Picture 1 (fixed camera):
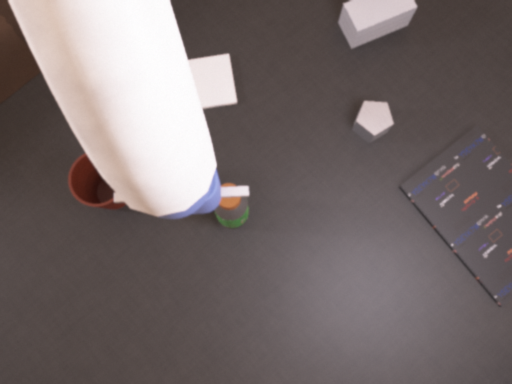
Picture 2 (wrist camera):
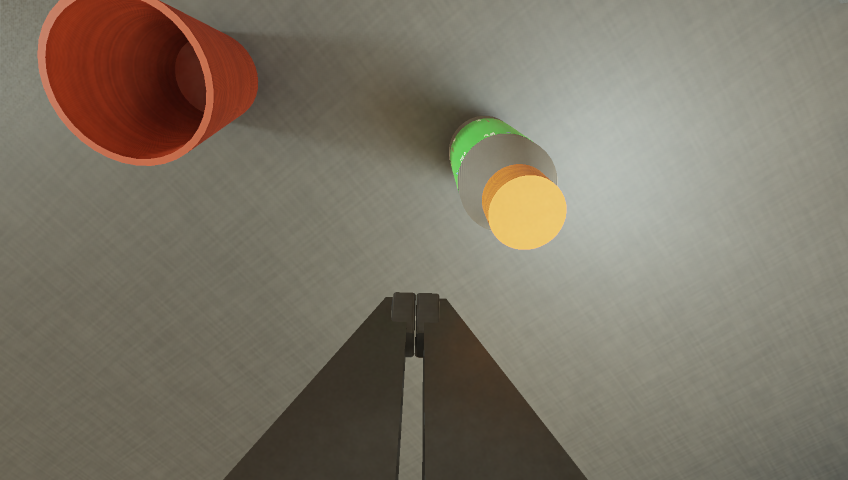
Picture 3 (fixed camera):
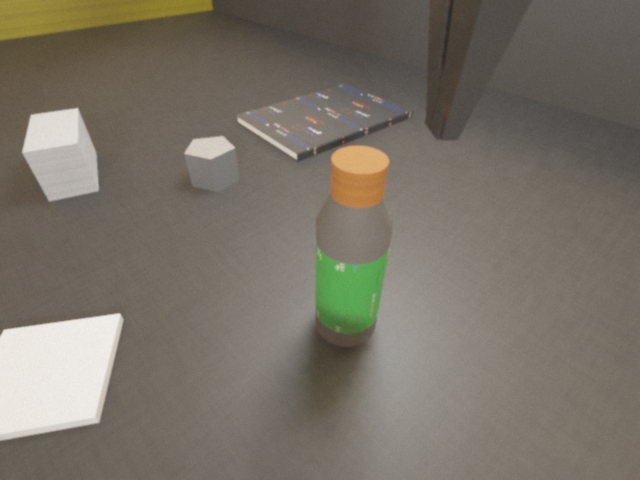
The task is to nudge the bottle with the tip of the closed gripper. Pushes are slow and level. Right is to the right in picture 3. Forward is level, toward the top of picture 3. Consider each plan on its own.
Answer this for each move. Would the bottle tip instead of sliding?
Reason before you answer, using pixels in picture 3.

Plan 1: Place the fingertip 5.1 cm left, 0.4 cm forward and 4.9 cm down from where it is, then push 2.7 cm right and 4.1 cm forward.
Center of mass: [350, 263]
Path: [301, 227] to [355, 179]
The push is 11.2 cm up, and the edge of the base is 2.1 cm past the center of mass.
Tipping takes table friction over about 0.2, and most tables have more.
Answer: Yes.

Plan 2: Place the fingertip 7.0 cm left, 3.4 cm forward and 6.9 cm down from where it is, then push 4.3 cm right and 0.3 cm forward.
Center of mass: [350, 263]
Path: [270, 222] to [348, 219]
The push is 9.1 cm up, and the edge of the base is 2.1 cm past the center of mass.
Tipping takes table friction over about 0.2, and most tables have more.
Answer: Yes.
